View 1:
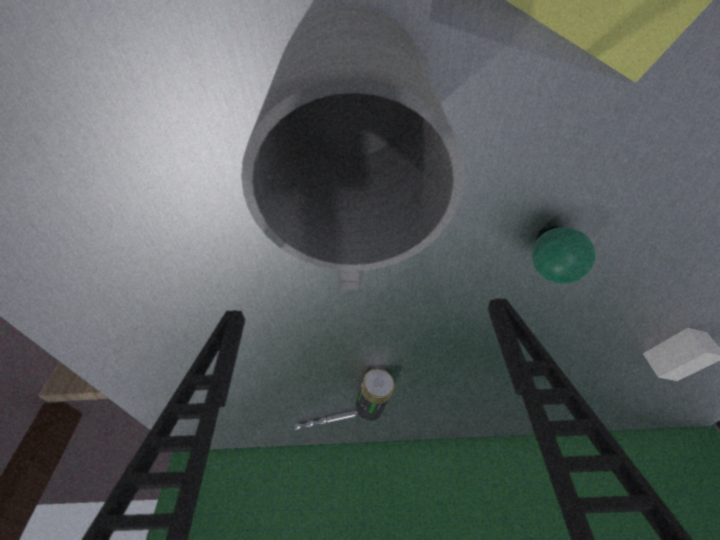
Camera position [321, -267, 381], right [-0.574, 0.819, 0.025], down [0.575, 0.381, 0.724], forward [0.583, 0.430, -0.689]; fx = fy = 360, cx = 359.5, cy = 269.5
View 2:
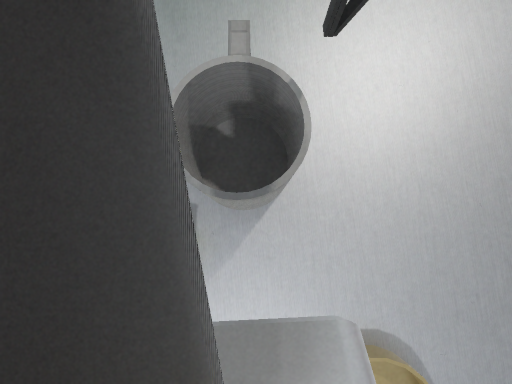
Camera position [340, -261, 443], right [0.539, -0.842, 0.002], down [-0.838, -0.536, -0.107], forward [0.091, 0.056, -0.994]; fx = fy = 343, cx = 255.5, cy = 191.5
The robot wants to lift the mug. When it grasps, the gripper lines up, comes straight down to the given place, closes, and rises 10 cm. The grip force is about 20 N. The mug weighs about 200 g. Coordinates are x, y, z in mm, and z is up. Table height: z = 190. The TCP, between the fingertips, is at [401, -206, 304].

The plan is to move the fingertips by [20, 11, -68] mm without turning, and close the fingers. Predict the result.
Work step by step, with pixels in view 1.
Open fingertips: [275, 237] and [437, 229]
Their height above the table: 46 mm
Way in: clear.
The fingers overlap it by 32 mm from their tips.
Width at the pads: 11 mm
Once gripped, the pads press on it head-on.
Weight: about 200 g
Center of mass: [351, 140], 49 mm horizontally from the middle of where it's gripped
The pads can hold that.
Answer: It's held firmly, and lifts cleanly.
